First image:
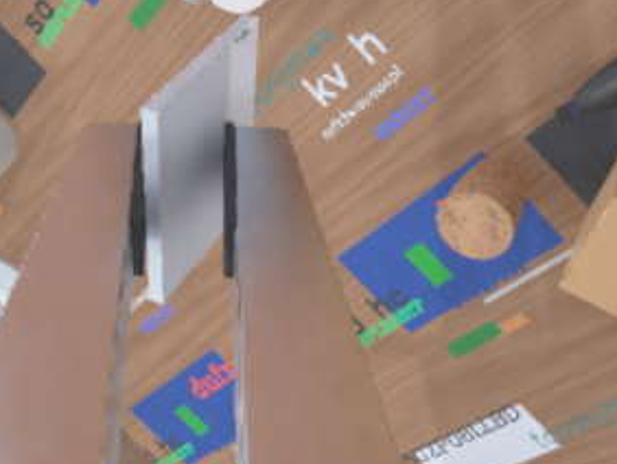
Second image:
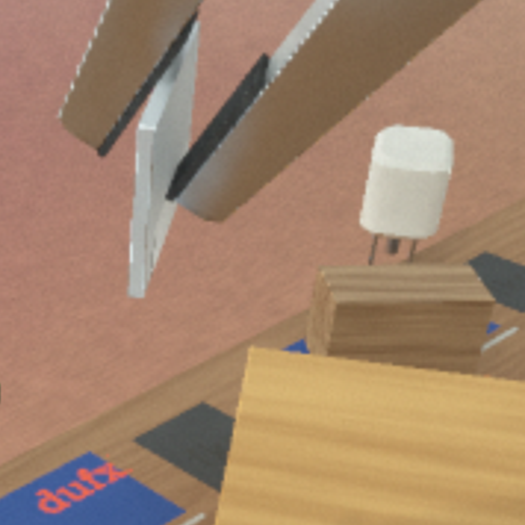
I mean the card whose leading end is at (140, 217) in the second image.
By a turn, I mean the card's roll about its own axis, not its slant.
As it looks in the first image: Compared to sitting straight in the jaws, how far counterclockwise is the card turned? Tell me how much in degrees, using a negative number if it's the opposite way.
-30

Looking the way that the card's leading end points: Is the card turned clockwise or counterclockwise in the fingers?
clockwise
